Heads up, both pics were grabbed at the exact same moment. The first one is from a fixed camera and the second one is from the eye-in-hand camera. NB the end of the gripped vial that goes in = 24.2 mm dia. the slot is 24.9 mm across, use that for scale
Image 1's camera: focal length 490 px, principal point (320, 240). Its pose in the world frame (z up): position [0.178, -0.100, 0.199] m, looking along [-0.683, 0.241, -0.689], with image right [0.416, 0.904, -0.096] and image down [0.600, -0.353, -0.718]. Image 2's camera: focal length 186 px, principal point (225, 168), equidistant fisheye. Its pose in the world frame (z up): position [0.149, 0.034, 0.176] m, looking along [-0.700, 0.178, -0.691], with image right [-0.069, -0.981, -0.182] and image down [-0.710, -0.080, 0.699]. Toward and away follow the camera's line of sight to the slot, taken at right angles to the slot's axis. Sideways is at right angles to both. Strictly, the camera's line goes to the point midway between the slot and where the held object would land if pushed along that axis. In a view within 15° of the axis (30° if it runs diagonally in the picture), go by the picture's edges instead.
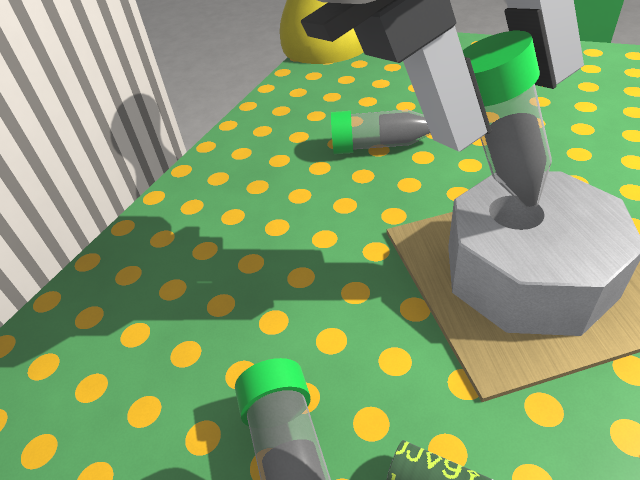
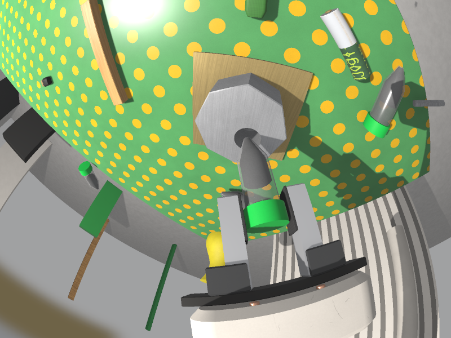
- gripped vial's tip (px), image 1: (531, 204)
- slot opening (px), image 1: (516, 212)
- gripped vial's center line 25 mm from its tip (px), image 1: (519, 160)
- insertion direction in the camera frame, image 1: [0.10, 0.72, 0.69]
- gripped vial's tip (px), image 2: (247, 139)
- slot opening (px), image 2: (247, 139)
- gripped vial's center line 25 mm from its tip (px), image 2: (253, 163)
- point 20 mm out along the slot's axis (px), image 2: (245, 153)
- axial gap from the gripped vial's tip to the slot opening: 10.6 mm
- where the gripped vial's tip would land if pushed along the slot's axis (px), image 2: (248, 132)
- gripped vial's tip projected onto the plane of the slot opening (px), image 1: (526, 221)
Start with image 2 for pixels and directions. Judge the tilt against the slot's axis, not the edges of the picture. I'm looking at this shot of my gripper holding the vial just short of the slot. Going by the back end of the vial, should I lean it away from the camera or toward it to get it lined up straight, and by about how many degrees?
Toward the camera, 12°
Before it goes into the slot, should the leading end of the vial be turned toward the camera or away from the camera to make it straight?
away
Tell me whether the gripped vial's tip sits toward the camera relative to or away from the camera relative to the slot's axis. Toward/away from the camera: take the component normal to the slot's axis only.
toward
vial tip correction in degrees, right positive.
18
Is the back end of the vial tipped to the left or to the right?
right
